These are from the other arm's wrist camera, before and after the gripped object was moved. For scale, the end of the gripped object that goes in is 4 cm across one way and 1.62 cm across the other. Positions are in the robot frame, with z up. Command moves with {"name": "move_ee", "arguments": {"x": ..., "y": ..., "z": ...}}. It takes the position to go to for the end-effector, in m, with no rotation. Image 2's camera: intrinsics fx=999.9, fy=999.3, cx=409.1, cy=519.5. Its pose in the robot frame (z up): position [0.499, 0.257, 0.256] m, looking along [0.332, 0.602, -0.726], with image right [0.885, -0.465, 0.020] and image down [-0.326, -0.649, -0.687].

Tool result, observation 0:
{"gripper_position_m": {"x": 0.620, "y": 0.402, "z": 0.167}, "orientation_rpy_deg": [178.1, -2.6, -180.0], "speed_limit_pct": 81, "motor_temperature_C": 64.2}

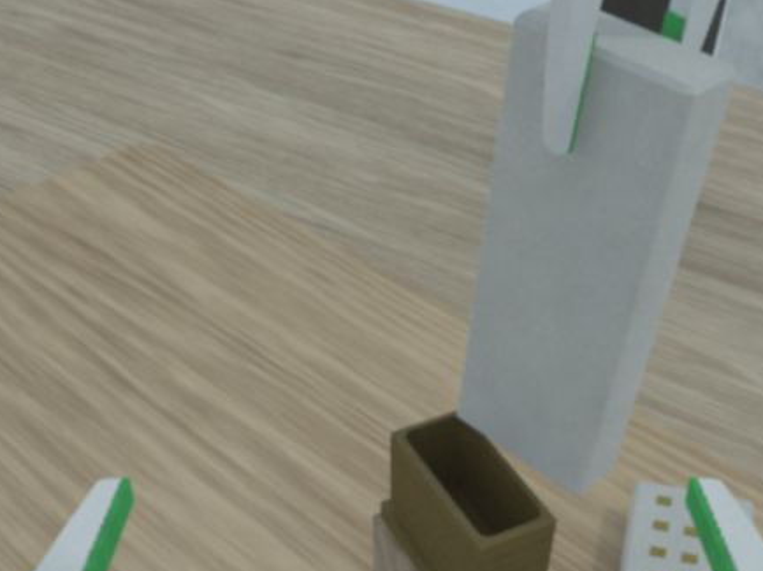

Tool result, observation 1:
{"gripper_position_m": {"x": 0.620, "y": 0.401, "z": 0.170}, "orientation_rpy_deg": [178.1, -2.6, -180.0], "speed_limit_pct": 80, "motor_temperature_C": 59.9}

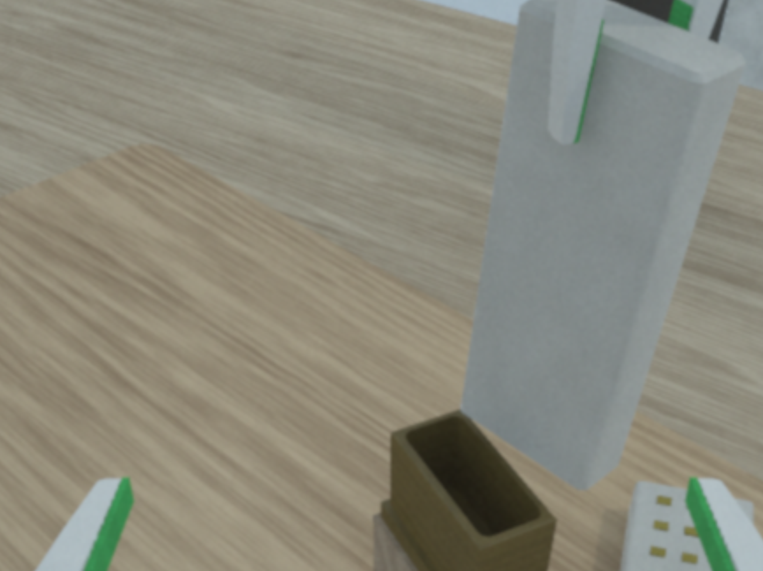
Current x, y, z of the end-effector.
{"x": 0.620, "y": 0.401, "z": 0.170}
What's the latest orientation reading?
[178.1, -2.6, -180.0]
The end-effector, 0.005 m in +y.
{"name": "move_ee", "arguments": {"x": 0.620, "y": 0.406, "z": 0.170}}
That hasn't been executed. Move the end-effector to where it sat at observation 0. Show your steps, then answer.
Now at {"x": 0.620, "y": 0.401, "z": 0.170}
Move by {"x": 0.000, "y": 0.001, "z": -0.003}
x: 0.620 + 0.000 = 0.620
y: 0.401 + 0.001 = 0.402
z: 0.170 - 0.003 = 0.167
Answer: {"name": "move_ee", "arguments": {"x": 0.620, "y": 0.402, "z": 0.167}}
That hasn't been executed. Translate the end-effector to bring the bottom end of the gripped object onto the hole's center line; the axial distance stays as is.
{"name": "move_ee", "arguments": {"x": 0.601, "y": 0.401, "z": 0.170}}
